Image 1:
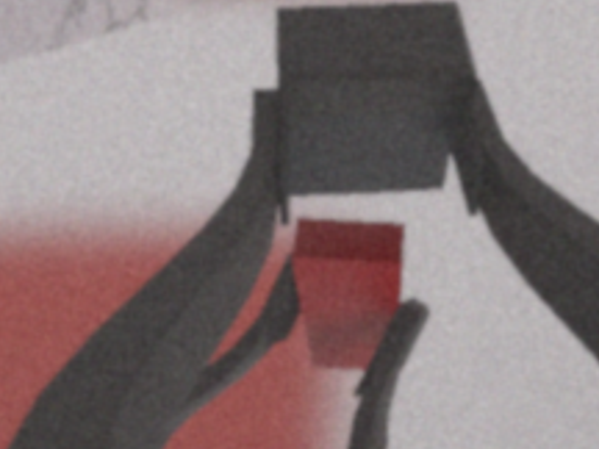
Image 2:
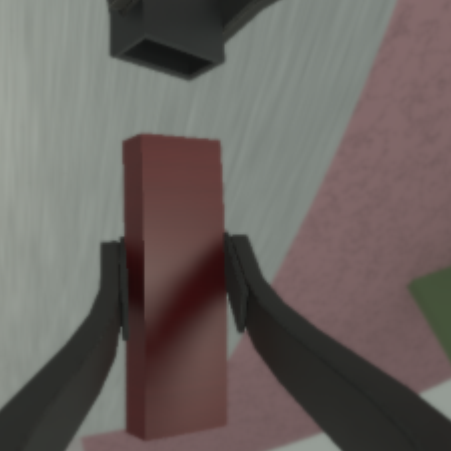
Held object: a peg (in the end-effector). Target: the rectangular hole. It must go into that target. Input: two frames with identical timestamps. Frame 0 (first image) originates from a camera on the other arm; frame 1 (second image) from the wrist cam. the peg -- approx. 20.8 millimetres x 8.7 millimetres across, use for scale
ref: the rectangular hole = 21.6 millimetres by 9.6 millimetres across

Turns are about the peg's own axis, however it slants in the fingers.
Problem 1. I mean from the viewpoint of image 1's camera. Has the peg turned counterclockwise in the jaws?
yes
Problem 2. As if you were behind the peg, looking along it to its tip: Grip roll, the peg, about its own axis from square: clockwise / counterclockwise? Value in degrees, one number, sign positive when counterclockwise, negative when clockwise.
-27
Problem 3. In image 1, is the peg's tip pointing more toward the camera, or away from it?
toward
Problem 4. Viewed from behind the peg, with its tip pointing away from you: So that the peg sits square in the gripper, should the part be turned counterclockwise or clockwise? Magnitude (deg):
27° counterclockwise
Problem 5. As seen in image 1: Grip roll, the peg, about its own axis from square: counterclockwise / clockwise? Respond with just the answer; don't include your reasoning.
counterclockwise
